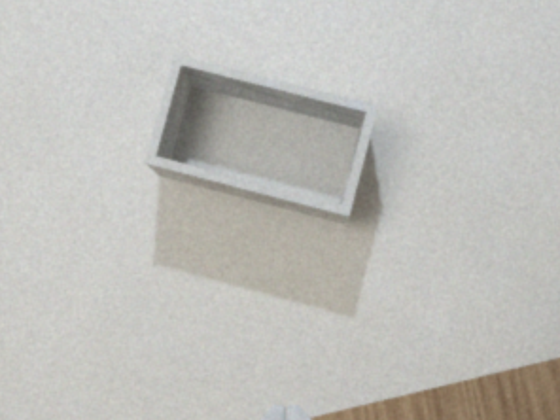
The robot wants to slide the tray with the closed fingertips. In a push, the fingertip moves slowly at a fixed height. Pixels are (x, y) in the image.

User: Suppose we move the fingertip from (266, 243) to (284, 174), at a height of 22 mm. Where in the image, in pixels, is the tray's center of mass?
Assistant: (262, 144)

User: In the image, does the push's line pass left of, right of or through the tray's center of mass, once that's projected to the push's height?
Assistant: Right of it

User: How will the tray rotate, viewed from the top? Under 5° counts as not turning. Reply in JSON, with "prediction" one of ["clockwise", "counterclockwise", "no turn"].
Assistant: {"prediction": "counterclockwise"}
